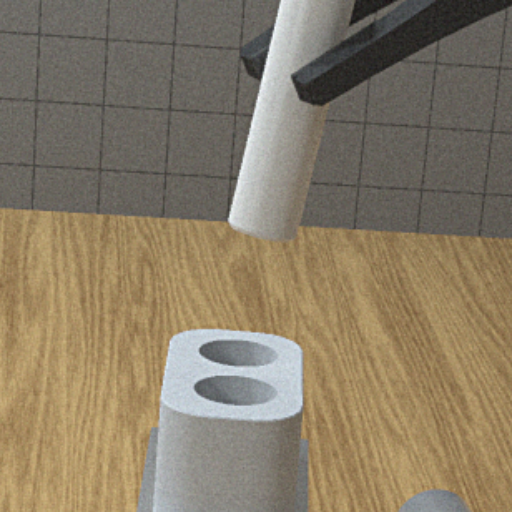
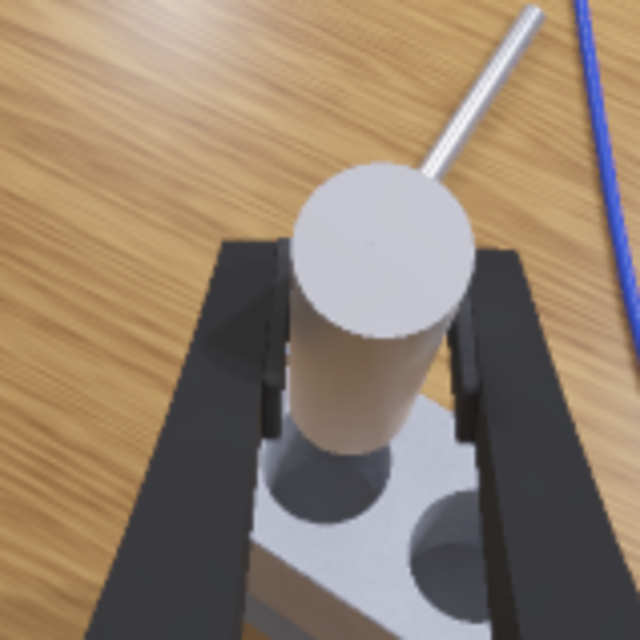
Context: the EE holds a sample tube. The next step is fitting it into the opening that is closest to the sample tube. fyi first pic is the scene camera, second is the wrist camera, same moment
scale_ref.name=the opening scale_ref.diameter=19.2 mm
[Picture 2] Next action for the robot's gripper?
Swing the sample tube's top 11° to the far side, pivoting on its tip. Move the sample tube 2.3 mm left and 4.6 mm to the far side. Then slide it straight in.
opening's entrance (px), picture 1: x=235, y=390
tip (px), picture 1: x=261, y=233
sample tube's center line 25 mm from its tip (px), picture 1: x=287, y=124
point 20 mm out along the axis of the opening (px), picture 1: x=242, y=307
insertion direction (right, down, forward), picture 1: [-0.10, 0.92, 0.37]
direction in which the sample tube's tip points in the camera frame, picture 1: [-0.25, 0.94, 0.25]
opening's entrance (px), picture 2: x=327, y=460
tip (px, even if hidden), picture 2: x=350, y=392
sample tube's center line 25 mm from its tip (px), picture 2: x=362, y=343
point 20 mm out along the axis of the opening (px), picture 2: x=331, y=408
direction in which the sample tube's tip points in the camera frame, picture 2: [-0.13, 0.39, 0.91]
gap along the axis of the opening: 36.4 mm
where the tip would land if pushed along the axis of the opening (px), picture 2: x=339, y=492
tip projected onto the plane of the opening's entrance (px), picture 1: x=248, y=384

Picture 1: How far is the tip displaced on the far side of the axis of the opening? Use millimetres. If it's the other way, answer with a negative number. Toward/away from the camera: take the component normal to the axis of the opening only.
4.2

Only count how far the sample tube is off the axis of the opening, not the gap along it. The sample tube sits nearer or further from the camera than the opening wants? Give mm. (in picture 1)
Further, 4.2 mm.

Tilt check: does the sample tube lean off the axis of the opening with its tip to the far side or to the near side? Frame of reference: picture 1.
near side

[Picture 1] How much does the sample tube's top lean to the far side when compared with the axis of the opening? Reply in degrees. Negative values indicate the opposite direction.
6
